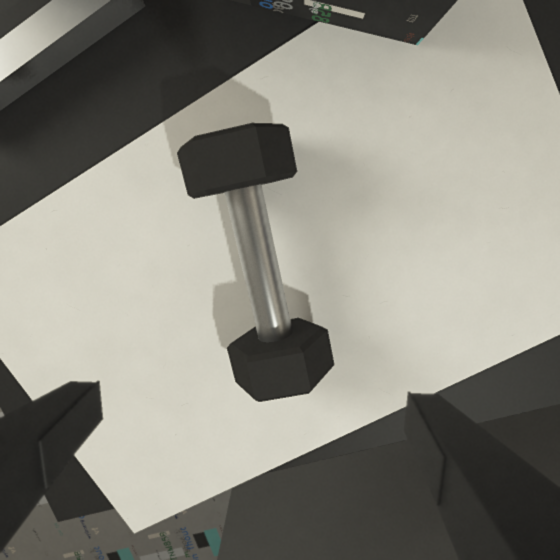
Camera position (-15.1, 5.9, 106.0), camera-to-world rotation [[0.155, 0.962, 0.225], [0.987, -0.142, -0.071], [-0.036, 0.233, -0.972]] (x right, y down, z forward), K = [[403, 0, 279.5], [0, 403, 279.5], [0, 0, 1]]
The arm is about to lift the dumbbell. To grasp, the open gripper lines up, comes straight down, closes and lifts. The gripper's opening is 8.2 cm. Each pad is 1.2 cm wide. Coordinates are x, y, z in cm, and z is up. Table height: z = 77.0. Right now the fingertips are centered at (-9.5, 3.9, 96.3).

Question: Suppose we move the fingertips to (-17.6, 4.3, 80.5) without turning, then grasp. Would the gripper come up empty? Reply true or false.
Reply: true

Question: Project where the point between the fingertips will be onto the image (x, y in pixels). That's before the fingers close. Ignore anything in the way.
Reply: (262, 145)
